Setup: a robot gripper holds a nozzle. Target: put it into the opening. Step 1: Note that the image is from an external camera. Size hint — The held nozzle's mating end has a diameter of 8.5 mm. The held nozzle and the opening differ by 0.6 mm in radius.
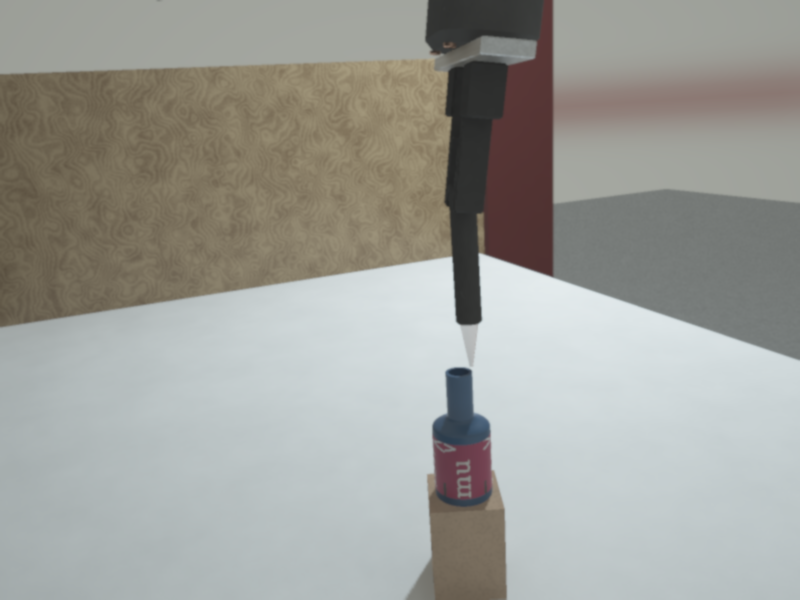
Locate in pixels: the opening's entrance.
(458, 371)
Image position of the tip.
(471, 366)
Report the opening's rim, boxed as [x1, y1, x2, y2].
[448, 367, 469, 376]
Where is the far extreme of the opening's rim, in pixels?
(458, 367)
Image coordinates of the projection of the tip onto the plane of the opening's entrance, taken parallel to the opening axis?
(471, 368)
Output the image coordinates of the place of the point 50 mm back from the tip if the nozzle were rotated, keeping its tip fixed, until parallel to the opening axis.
(467, 259)
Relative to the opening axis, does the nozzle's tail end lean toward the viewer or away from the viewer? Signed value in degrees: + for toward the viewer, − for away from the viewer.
-6
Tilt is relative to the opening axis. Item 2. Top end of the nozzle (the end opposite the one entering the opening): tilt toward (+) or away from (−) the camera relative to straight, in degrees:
-6°
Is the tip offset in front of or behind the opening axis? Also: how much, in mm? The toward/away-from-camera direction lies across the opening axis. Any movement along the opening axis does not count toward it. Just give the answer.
Behind, 3.2 mm
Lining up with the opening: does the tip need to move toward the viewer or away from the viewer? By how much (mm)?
Toward, 3.2 mm
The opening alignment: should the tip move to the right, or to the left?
Left
